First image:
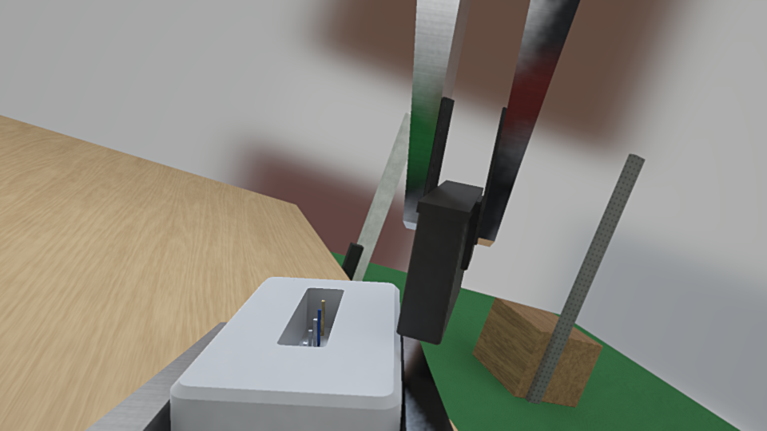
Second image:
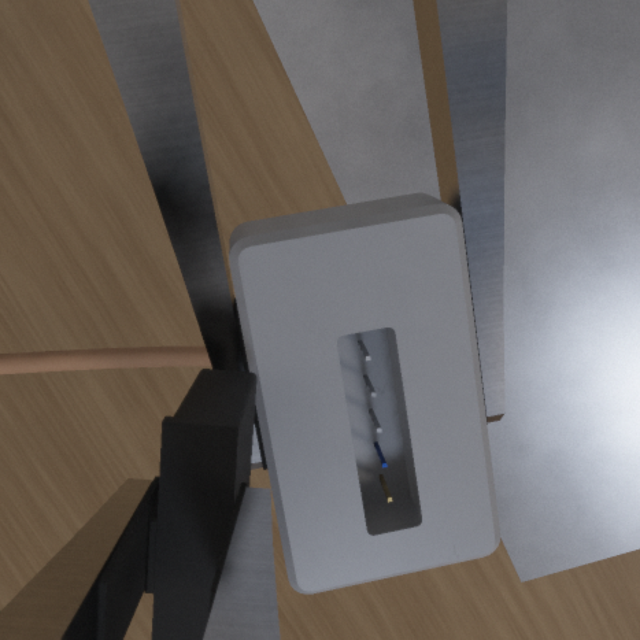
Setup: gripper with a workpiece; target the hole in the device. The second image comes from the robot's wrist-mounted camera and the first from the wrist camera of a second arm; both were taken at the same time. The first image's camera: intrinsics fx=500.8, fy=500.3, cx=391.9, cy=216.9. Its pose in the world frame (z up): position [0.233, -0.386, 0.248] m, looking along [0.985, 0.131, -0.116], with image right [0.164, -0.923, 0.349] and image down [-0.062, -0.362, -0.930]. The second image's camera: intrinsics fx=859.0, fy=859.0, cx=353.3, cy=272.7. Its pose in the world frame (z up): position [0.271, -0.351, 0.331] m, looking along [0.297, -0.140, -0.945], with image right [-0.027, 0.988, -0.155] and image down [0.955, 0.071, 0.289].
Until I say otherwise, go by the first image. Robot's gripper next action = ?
Swing the workpiece's rear end 7° to the left and 3° further from the camera, pivoting on its leading end. Twist it 14° anticlockwise, as seen from its rear end. Move the workpiece 25 mm to the left. Then push it straight in.
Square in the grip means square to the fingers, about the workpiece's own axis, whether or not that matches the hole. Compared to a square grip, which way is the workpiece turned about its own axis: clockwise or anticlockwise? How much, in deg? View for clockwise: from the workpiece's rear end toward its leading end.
0°
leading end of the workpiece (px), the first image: (432, 308)
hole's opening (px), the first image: (315, 312)
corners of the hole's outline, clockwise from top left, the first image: (307, 287), (344, 289), (325, 347), (275, 344)
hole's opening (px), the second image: (380, 434)
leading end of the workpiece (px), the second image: (222, 475)
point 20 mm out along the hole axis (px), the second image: (405, 492)
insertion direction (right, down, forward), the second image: [-0.14, -0.20, 0.97]
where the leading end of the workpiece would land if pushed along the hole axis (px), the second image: (222, 470)
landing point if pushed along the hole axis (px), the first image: (431, 317)
